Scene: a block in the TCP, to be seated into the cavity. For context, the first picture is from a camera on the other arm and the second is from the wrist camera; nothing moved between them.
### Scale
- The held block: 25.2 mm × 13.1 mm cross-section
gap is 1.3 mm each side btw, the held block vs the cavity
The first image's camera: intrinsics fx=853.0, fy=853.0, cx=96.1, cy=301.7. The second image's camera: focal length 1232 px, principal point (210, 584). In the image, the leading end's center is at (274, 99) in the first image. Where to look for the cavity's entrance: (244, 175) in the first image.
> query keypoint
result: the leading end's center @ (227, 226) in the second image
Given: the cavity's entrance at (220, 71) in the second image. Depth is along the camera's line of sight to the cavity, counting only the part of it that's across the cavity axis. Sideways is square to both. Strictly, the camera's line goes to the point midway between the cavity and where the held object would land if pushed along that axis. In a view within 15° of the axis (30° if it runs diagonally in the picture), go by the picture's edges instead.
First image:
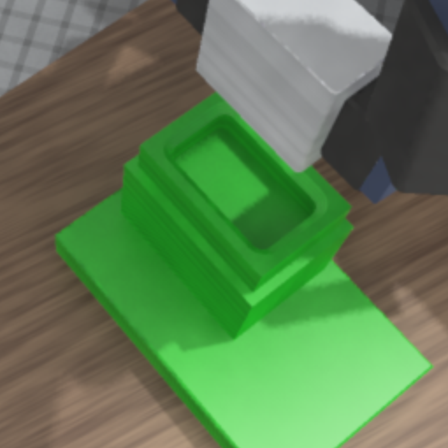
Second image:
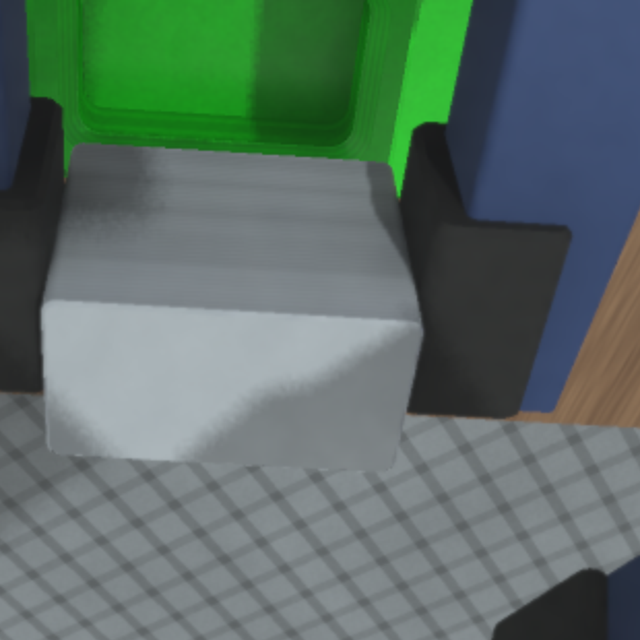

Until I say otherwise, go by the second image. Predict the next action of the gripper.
It's lined up and straight, so guide it straight in.
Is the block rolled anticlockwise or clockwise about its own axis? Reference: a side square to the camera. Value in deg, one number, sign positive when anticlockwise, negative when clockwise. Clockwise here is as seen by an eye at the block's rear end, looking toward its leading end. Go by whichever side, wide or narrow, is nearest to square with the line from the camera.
-4
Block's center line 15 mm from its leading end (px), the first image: (294, 41)
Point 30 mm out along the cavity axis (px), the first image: (276, 87)
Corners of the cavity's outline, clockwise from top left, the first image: (167, 147), (227, 105), (323, 203), (262, 250)
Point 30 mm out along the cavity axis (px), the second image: (218, 232)
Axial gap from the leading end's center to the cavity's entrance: 28 mm
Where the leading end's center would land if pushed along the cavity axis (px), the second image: (227, 78)
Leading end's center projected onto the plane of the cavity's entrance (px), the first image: (244, 179)
